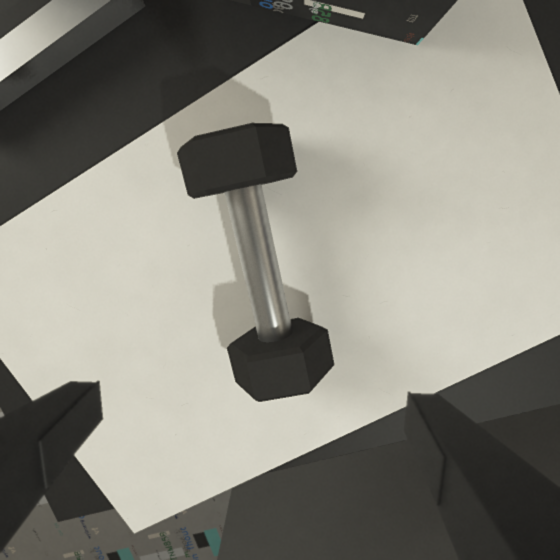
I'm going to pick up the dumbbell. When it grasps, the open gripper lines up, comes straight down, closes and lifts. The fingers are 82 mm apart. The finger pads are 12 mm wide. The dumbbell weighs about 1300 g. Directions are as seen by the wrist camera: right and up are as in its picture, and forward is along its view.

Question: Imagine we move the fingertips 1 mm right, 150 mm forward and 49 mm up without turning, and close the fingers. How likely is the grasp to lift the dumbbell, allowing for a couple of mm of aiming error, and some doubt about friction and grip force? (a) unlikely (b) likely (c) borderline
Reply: a

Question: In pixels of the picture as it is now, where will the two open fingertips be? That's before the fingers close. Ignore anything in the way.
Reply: (206, 254) and (334, 257)

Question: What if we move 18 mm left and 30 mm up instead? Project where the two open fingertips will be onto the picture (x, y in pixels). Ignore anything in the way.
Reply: (34, 288) and (336, 296)

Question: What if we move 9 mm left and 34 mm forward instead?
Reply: (118, 371) and (348, 379)

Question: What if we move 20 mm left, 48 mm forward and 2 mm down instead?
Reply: (105, 369) and (314, 376)

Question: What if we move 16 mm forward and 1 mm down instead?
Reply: (124, 386) and (389, 396)
